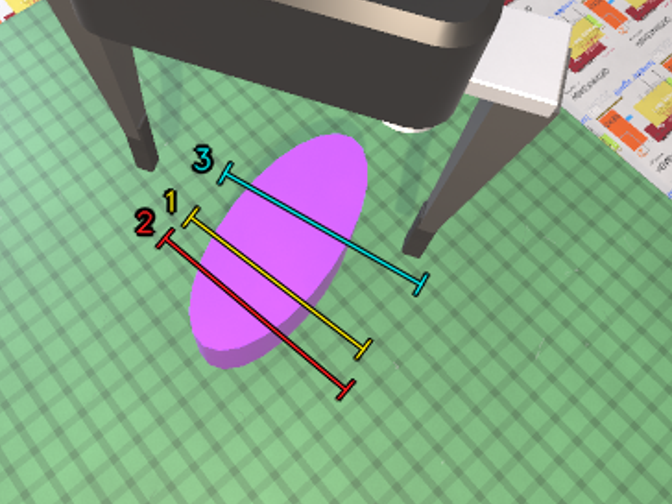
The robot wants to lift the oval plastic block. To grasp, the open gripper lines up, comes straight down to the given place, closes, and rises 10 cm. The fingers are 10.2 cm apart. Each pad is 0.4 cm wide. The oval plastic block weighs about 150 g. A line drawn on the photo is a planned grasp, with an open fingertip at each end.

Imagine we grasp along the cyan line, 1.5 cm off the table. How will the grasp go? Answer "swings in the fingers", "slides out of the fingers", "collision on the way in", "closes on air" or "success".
success
